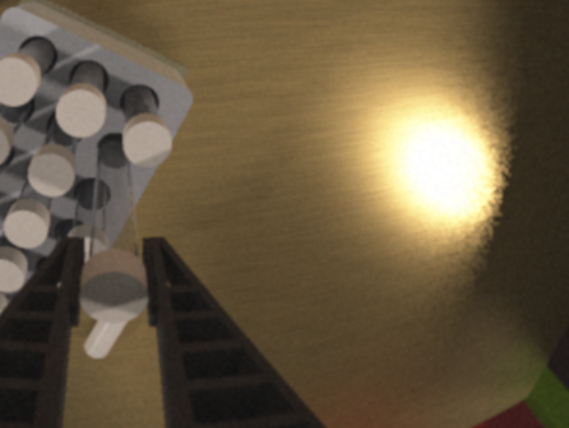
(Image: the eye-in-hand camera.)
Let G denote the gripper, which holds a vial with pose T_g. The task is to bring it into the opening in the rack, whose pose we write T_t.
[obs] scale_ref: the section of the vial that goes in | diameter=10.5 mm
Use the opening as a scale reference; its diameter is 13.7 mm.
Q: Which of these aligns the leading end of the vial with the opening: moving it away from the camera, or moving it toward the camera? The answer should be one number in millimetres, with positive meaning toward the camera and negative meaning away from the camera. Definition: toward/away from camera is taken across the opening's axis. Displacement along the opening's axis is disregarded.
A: -3.6

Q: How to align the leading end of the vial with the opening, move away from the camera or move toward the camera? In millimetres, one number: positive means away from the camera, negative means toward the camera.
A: 3.6

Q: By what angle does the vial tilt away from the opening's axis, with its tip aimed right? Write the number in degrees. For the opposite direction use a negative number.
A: 0

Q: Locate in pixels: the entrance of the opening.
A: [115, 150]

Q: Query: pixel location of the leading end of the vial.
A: [113, 155]

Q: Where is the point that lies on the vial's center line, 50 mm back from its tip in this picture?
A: [113, 237]

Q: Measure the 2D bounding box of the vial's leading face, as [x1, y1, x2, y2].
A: [99, 141, 128, 168]

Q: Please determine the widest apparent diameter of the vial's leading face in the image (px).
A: 29 px

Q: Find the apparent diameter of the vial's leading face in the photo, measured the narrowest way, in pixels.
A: 27 px

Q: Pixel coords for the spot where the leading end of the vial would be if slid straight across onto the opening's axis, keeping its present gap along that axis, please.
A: [115, 165]

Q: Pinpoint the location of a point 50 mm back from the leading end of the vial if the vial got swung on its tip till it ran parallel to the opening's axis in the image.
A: [113, 237]

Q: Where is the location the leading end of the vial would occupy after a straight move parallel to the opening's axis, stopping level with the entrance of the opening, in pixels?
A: [113, 141]
